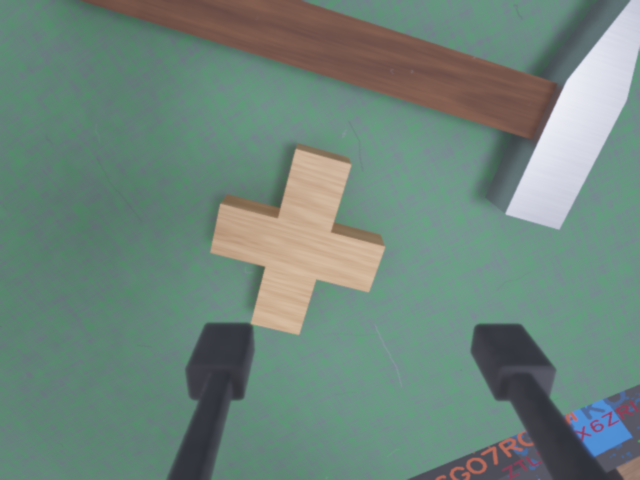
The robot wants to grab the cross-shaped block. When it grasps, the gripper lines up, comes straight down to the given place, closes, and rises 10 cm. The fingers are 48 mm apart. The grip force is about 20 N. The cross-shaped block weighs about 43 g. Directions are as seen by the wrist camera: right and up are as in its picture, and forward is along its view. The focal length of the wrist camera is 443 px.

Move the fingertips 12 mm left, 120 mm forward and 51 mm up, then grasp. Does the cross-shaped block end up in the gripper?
Yes.

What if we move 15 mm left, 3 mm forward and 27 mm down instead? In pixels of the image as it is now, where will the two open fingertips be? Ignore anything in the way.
(189, 454) and (400, 455)

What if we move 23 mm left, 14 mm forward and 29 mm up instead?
(172, 211) and (363, 212)

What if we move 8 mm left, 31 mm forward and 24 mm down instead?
(243, 397) and (408, 397)
